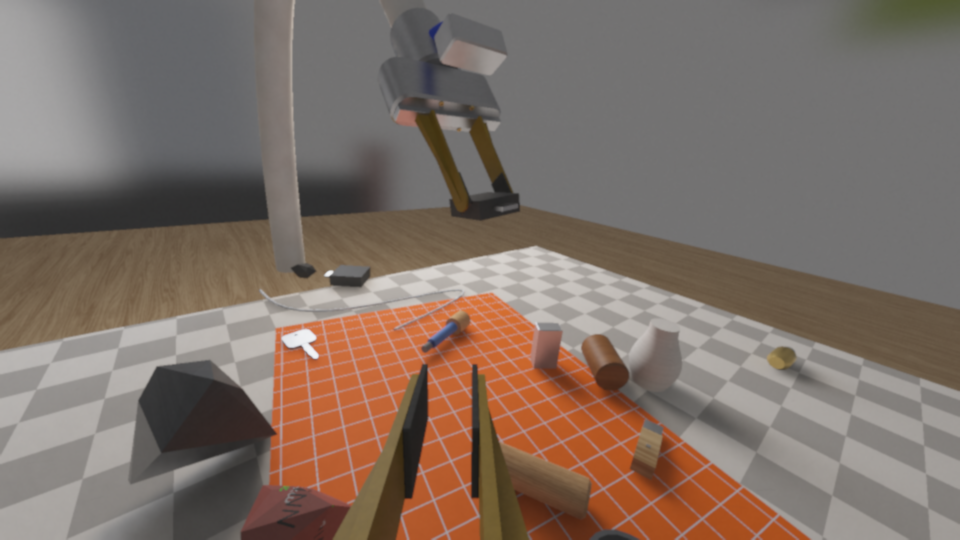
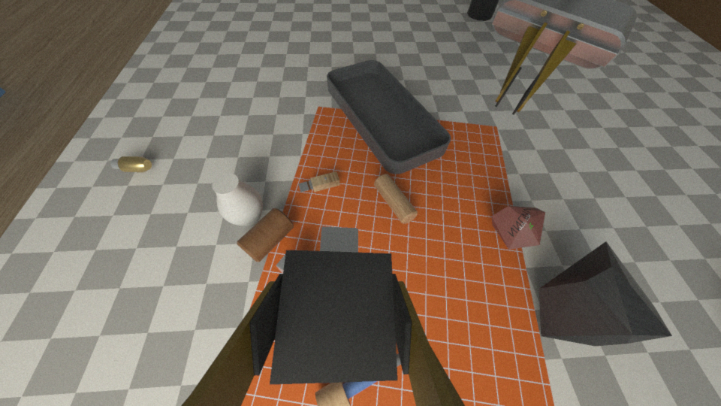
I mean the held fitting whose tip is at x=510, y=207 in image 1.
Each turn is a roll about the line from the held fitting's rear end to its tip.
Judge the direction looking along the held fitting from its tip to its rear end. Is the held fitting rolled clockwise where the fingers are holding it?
no
